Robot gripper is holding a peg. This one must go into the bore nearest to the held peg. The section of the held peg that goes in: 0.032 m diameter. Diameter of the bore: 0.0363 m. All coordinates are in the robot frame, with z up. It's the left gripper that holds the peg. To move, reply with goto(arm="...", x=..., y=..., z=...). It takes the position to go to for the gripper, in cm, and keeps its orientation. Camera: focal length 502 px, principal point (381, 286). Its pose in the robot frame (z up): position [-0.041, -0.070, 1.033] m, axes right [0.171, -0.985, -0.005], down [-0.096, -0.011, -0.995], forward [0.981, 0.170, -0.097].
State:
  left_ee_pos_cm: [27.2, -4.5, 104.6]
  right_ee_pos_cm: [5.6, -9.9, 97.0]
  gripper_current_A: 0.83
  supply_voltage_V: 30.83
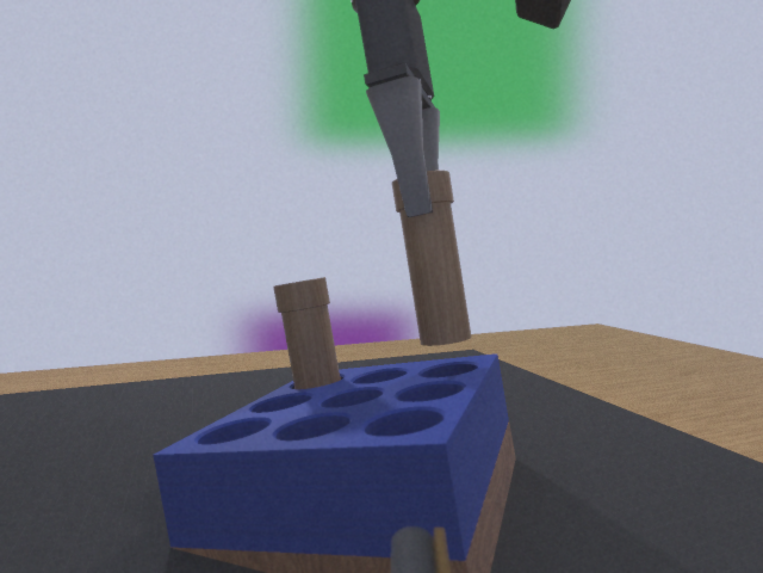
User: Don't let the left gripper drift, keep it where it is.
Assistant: goto(arm="left", x=27.2, y=-4.5, z=104.6)
